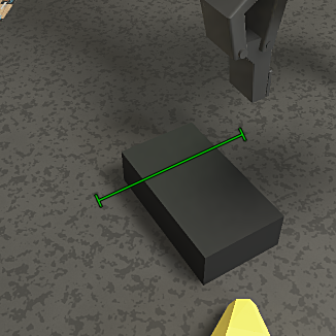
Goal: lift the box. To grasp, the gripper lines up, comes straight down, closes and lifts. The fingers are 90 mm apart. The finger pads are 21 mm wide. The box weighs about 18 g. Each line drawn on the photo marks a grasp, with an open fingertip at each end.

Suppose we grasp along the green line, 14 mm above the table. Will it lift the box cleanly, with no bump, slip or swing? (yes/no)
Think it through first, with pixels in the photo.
Open fingertips: [98, 200] and [242, 134]
Way in: clear.
The fingers overlap it by 8 mm from their tips.
Width at the pads: 43 mm
Once gripped, the pads press on it head-on.
Weight: about 18 g
Center of mass: [196, 196], 22 mm horizontally from the middle of where it's gripped
The pads can hold that.
Answer: yes
